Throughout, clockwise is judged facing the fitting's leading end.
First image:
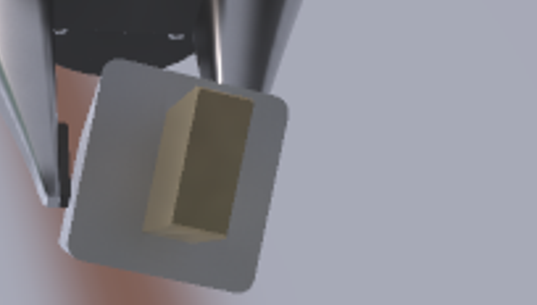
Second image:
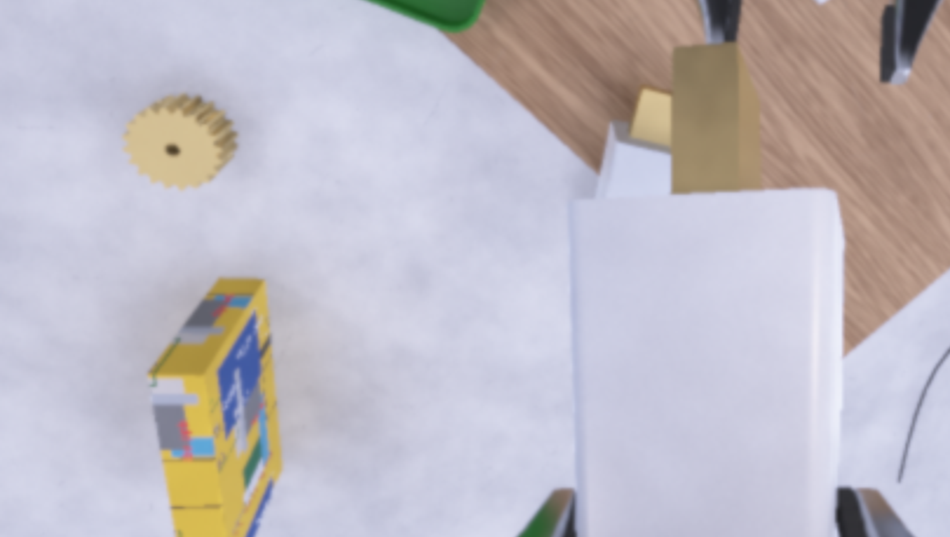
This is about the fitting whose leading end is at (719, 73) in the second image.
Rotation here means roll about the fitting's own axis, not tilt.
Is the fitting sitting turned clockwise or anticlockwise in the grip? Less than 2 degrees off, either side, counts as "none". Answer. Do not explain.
clockwise
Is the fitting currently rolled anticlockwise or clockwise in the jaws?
clockwise
